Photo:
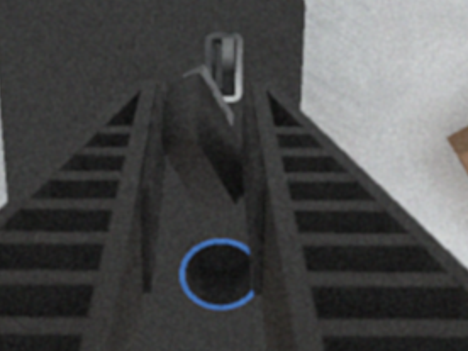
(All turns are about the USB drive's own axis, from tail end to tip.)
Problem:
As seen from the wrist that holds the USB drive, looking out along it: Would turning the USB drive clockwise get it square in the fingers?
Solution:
Yes

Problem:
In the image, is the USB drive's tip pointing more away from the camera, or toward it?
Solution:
Away

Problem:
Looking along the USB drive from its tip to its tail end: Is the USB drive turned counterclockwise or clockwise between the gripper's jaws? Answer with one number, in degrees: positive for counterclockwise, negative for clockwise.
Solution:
-29

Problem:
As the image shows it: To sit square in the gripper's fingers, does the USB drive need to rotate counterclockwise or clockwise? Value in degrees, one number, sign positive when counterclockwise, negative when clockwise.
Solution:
-29

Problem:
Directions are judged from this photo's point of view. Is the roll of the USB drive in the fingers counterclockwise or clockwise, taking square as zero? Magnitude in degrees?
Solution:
Counterclockwise, 29°
